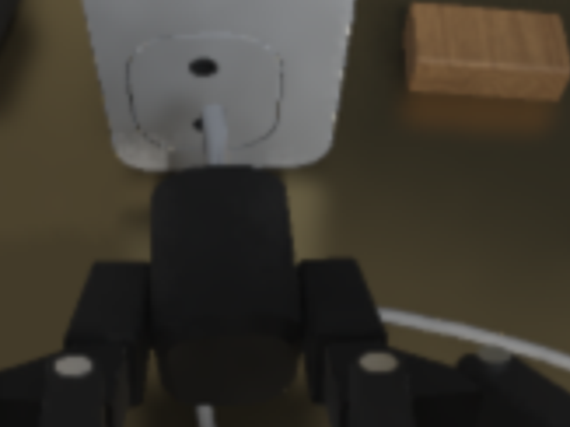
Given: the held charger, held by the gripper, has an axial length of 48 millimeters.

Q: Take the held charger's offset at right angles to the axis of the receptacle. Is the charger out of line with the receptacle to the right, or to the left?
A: right
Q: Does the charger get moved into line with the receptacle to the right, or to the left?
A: left
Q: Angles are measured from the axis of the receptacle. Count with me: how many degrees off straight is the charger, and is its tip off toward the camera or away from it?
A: 4 degrees, away from the camera.
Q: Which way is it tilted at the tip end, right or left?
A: left
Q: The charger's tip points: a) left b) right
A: a
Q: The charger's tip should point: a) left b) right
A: b
